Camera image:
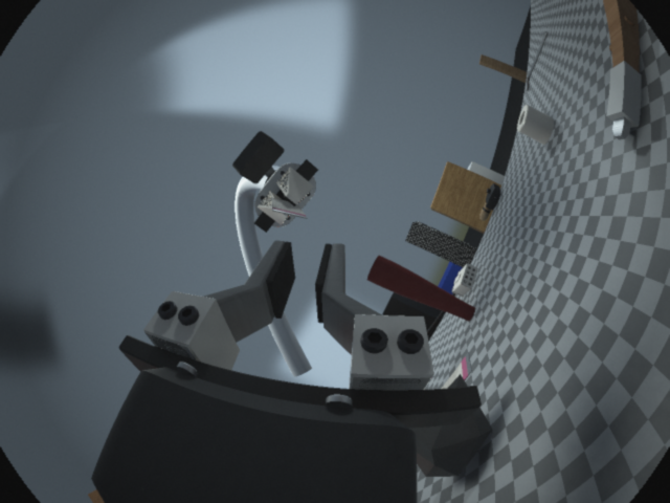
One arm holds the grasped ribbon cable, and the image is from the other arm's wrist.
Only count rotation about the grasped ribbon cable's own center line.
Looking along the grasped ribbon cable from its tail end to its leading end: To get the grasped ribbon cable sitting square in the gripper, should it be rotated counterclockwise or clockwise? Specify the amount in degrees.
24.7° counterclockwise
